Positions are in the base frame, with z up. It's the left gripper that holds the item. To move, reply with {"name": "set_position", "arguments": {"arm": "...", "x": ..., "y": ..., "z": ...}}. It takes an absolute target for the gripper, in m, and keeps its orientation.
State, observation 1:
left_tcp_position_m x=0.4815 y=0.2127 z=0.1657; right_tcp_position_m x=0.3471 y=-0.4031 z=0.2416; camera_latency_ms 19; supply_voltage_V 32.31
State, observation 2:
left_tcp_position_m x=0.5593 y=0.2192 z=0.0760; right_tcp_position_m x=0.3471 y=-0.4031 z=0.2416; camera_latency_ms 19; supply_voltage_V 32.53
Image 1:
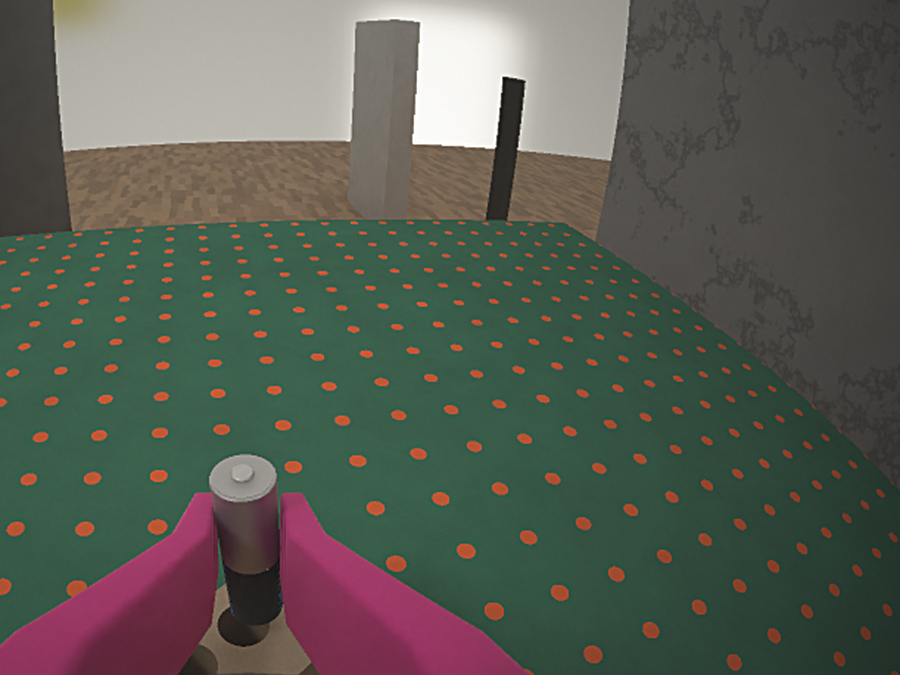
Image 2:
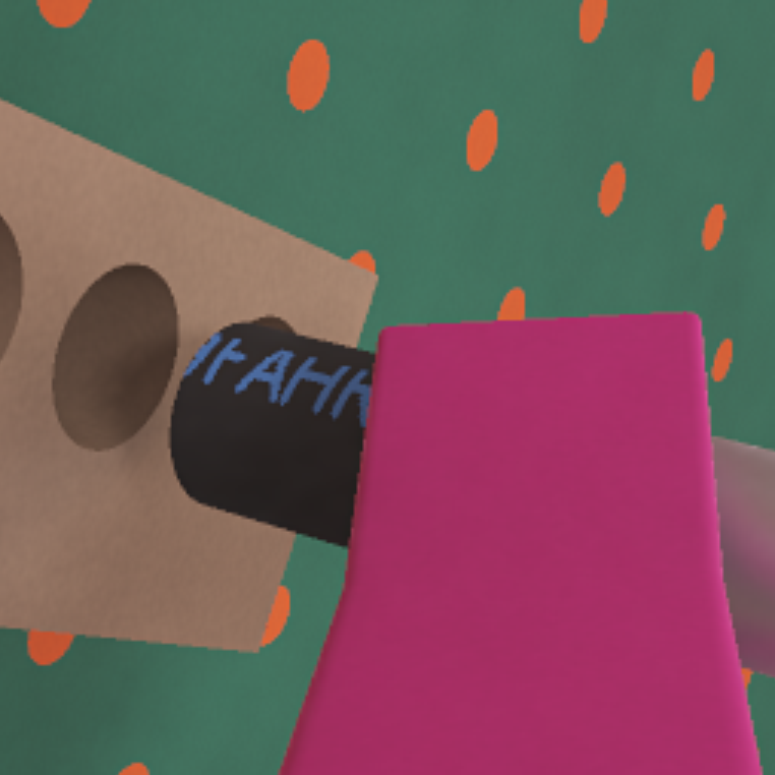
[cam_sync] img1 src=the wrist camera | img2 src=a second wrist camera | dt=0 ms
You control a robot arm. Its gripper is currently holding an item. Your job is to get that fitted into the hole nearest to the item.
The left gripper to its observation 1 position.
{"name": "set_position", "arguments": {"arm": "left", "x": 0.4815, "y": 0.2127, "z": 0.1657}}
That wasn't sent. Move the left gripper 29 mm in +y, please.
{"name": "set_position", "arguments": {"arm": "left", "x": 0.5593, "y": 0.2482, "z": 0.0760}}
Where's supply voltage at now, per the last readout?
32.53 V
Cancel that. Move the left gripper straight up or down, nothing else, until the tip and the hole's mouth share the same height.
{"name": "set_position", "arguments": {"arm": "left", "x": 0.5593, "y": 0.2192, "z": 0.0674}}
